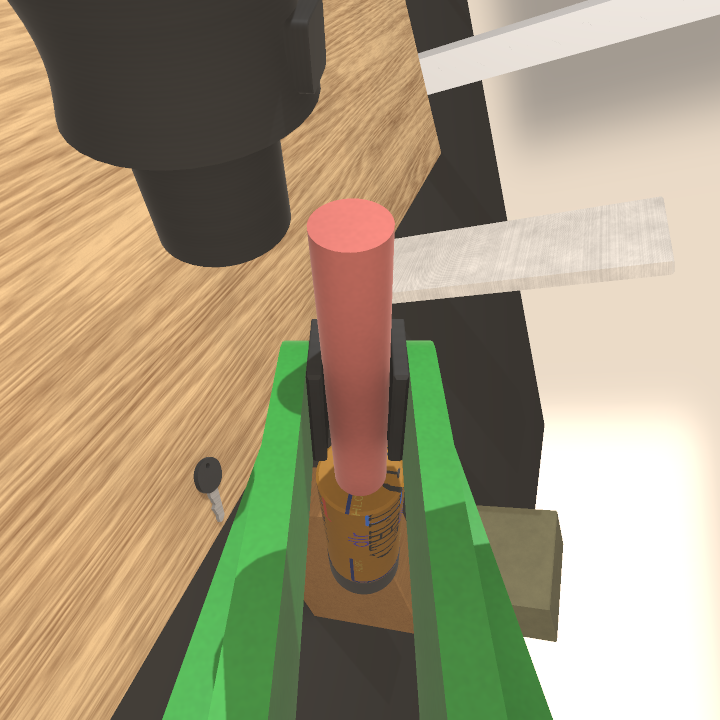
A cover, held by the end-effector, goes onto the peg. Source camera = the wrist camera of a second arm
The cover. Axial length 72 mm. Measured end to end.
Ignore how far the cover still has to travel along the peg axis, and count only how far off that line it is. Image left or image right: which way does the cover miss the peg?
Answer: Image left
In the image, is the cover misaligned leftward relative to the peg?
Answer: Yes
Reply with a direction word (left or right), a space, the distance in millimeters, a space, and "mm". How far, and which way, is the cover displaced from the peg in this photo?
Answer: left 14.4 mm
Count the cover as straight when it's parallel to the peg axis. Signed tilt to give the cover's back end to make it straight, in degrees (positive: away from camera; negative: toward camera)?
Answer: +3°
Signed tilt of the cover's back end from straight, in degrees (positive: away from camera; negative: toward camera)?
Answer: -3°
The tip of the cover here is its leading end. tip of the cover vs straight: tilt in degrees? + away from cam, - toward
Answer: +3°
